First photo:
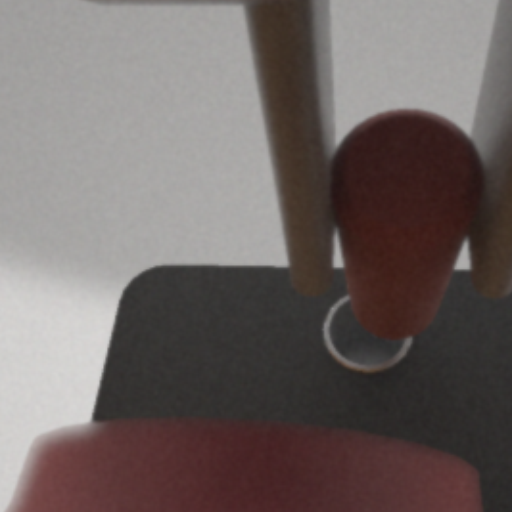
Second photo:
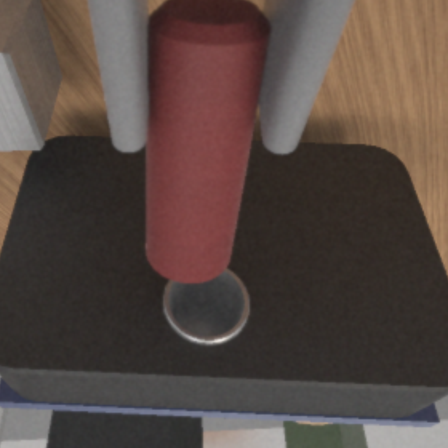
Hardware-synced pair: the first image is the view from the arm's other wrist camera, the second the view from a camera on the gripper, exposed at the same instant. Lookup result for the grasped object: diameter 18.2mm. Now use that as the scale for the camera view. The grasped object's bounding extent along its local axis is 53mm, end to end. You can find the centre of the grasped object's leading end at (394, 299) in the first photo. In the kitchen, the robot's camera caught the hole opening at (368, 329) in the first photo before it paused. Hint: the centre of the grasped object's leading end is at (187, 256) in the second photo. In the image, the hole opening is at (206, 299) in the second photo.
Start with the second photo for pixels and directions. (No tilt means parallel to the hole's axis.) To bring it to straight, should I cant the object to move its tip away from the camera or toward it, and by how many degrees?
Tip away from the camera, 12°

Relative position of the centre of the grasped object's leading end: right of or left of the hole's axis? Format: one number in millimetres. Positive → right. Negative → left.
-5.7

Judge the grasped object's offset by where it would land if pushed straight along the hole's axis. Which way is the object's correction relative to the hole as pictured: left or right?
Right

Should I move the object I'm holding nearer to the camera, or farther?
I should move it nearer.

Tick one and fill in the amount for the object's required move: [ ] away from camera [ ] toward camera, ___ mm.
Toward camera, 0.8 mm
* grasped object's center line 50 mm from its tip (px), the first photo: (405, 181)
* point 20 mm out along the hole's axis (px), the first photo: (368, 287)
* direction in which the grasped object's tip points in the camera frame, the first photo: [0.06, 0.20, 0.98]
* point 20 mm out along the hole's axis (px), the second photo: (213, 259)
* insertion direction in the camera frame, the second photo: [0.00, 0.61, 0.79]
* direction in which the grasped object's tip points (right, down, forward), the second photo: [-0.02, 0.77, 0.64]
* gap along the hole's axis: 18.2 mm
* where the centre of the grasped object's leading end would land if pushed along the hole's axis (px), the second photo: (184, 292)
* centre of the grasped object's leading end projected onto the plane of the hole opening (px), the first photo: (391, 335)

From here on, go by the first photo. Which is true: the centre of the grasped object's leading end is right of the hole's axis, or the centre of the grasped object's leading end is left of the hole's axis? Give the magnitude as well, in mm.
right, 5.6 mm

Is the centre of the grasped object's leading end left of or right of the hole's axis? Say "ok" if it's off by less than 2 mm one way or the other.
right
